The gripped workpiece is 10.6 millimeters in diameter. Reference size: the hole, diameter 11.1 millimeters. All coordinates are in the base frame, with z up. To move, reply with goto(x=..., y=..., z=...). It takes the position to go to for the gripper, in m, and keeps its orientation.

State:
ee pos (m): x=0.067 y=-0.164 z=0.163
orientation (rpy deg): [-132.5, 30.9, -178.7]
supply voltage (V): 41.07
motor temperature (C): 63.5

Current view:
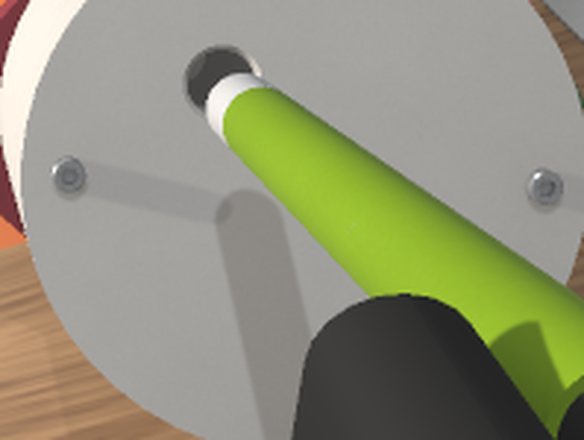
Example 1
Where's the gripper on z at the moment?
0.163
